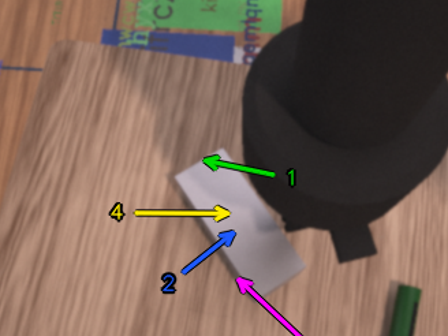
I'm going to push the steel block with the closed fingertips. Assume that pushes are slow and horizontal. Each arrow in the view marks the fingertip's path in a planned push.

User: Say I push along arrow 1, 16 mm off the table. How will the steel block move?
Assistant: It slides, and turns counterclockwise by about 15° (seen from above).
